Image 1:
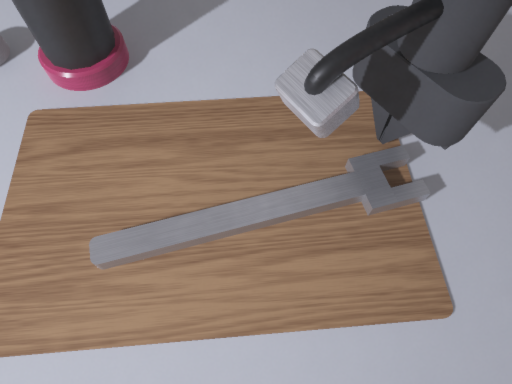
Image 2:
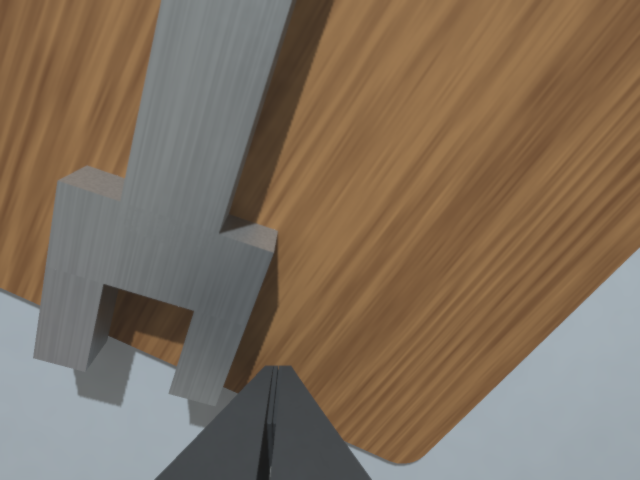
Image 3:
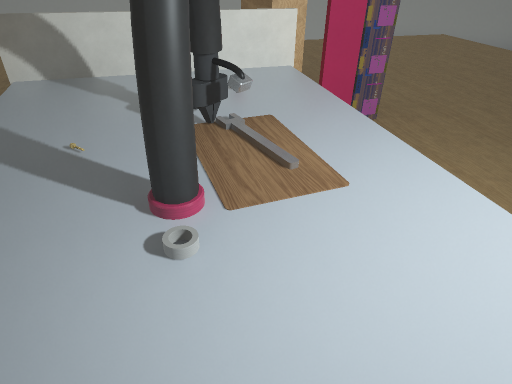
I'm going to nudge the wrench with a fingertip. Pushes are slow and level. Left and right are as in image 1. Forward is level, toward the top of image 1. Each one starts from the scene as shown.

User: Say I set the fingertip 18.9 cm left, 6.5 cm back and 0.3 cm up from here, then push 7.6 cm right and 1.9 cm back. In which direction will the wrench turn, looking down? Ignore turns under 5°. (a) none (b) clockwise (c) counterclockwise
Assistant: c

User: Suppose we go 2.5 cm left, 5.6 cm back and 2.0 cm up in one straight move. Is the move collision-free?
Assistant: No.

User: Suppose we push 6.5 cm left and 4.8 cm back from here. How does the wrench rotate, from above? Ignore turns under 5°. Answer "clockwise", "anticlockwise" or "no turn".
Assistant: no turn

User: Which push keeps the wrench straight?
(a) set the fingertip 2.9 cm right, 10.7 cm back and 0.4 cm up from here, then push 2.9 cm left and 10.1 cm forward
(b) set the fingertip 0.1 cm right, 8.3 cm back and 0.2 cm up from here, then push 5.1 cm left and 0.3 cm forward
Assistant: (b)

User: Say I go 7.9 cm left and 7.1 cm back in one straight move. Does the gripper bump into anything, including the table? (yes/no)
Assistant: yes

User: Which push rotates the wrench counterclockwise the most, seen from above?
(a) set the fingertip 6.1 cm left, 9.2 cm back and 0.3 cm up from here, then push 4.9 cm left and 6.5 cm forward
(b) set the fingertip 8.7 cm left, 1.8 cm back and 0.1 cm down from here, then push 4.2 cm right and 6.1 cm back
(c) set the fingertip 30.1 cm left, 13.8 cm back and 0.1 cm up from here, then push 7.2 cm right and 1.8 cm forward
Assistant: (a)

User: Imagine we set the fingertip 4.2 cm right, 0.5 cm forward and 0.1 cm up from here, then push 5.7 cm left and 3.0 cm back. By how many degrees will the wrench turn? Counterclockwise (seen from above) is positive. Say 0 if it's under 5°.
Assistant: 0

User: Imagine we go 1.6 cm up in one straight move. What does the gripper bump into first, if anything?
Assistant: Nothing

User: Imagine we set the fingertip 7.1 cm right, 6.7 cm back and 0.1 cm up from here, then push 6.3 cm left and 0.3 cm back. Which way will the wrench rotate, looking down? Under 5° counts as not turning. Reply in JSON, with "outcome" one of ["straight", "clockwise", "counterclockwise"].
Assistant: {"outcome": "straight"}

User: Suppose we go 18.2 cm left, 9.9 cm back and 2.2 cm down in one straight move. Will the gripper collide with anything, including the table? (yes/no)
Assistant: yes
